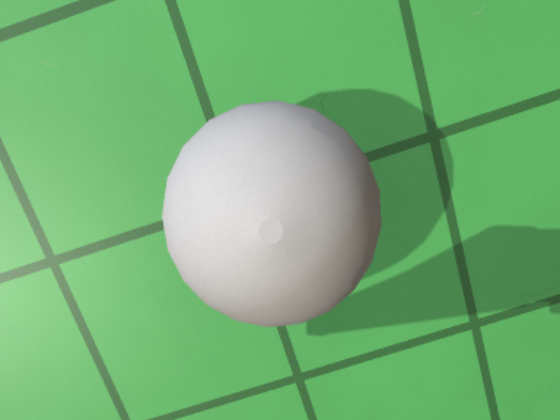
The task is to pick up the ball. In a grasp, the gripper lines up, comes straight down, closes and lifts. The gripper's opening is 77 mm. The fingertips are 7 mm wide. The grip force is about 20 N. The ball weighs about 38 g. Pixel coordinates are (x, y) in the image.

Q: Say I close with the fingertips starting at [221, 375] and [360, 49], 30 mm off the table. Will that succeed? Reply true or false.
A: true
